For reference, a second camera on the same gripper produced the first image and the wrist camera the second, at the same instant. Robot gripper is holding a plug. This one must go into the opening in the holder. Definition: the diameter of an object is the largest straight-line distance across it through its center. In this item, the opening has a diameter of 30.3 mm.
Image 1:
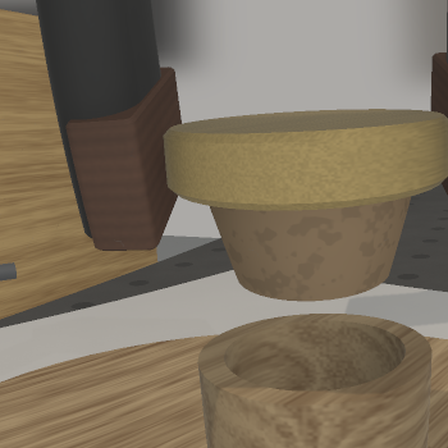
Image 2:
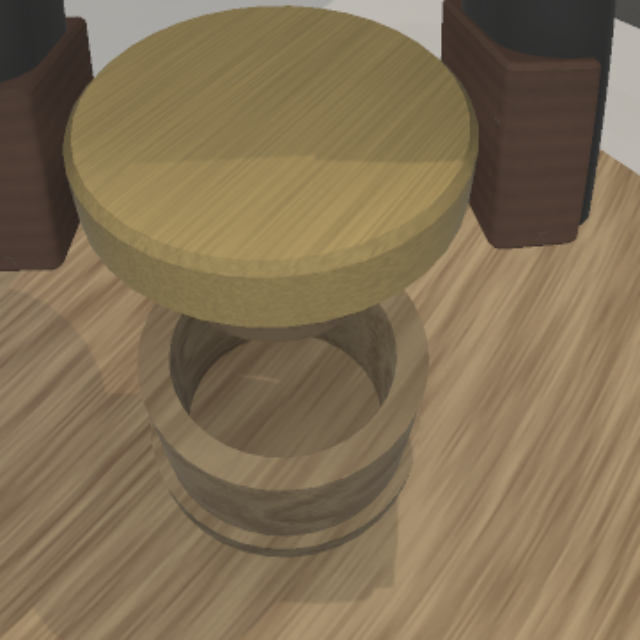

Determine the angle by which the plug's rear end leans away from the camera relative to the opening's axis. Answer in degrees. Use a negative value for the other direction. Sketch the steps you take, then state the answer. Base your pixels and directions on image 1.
If it were straight, the plug would be seen about 75° from end-on
It's seen about 70° from end-on
Its rear end leans 75 - 70 = 5° toward the camera, so its lower end points away from the camera
Final answer: -5

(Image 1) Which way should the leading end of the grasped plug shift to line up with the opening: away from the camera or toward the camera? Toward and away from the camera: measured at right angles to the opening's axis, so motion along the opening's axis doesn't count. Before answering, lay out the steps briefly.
Image 1: lower end at [313, 271], opening at [314, 350]
Image 2: lower end at [276, 261], opening at [282, 351]
Let g be the gap along the axis, d the offset away from image 1's camera, and s the offset to the right in image 1
s ≈ 0.3 mm
In image 1 it looks 12.2 mm out along the axis: 0.92 g + 0.39 d = 12.2
In image 2 it looks 10.7 mm out along the axis: 0.47 g - 0.88 d = 10.7
Solving: g = 15.0 mm, d = -4.1 mm
Final answer: away

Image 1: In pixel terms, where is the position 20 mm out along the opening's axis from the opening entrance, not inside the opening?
[310, 234]

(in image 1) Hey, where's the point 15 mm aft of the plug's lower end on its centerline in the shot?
[309, 175]

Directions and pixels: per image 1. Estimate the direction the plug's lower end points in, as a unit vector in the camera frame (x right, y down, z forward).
[0.06, 0.99, 0.13]

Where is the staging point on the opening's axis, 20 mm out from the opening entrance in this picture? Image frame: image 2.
[279, 266]

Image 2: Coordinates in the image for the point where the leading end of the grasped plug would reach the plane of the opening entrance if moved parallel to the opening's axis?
[279, 324]

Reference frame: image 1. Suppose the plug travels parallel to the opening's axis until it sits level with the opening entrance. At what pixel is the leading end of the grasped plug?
[316, 360]
